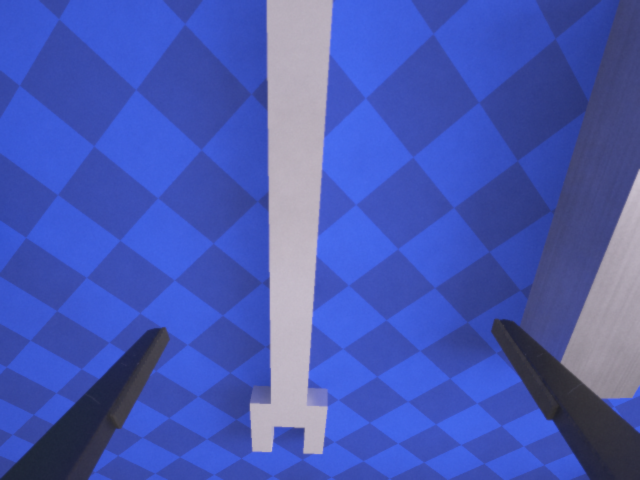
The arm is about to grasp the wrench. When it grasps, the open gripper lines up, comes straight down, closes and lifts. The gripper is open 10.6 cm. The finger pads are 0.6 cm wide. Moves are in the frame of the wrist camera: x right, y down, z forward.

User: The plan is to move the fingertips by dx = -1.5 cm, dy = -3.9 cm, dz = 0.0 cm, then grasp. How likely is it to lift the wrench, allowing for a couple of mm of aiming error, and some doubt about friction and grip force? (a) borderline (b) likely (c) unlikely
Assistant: a
